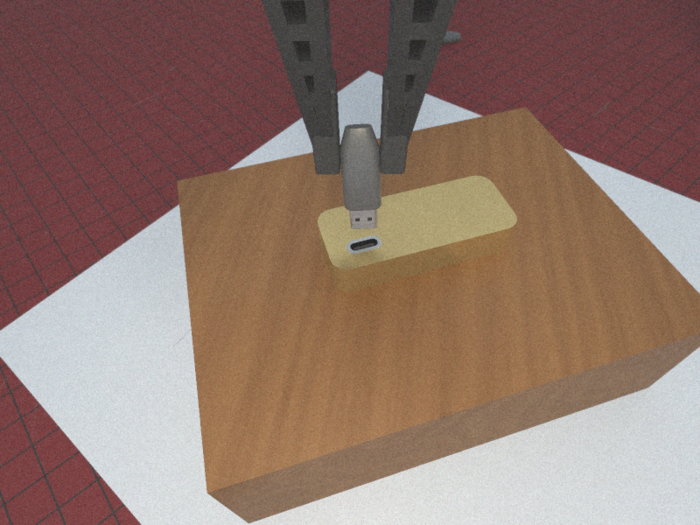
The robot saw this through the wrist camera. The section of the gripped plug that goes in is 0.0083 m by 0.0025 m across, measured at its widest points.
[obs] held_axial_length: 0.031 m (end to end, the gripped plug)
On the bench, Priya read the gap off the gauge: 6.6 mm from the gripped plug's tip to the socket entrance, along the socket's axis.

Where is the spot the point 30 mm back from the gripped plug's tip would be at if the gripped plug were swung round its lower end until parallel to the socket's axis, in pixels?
(363, 146)

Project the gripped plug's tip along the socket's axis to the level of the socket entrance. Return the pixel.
(364, 241)

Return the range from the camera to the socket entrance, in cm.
14.2 cm

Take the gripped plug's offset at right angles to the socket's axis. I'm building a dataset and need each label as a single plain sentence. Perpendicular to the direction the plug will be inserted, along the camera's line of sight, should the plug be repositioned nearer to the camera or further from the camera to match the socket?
It should be repositioned nearer to the camera.

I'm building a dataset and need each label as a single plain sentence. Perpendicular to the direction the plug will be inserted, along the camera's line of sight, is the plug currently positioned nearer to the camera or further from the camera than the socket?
It is positioned further from the camera.

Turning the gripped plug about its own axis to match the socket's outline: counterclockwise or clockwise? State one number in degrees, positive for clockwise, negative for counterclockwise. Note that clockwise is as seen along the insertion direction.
-17

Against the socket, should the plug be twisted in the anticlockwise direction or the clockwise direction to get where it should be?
anticlockwise

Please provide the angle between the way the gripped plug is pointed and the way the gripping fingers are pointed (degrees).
24°

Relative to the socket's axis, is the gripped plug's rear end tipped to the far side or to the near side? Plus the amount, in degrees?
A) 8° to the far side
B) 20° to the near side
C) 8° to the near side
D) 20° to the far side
D

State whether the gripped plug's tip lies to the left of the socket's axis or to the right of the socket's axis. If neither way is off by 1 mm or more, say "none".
none

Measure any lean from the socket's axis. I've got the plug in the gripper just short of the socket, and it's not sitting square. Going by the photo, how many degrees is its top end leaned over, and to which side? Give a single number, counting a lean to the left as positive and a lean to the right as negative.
3°

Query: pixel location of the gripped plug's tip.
(364, 227)

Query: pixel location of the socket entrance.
(364, 244)

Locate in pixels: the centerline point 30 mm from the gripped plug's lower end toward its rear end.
(358, 128)
